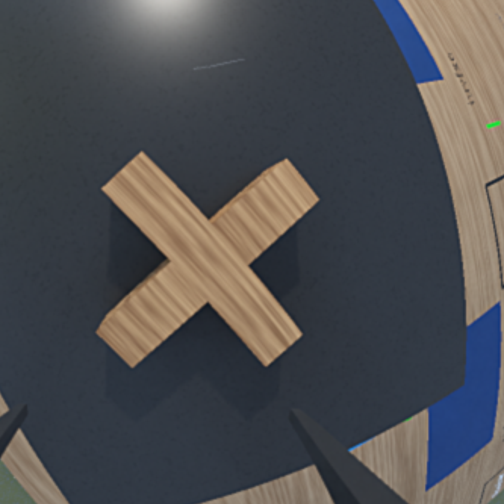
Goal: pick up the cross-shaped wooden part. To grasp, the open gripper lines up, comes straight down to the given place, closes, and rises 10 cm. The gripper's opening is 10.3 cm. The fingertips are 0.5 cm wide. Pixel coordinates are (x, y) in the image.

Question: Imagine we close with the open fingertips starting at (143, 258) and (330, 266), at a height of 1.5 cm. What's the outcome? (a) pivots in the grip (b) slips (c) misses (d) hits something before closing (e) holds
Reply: e
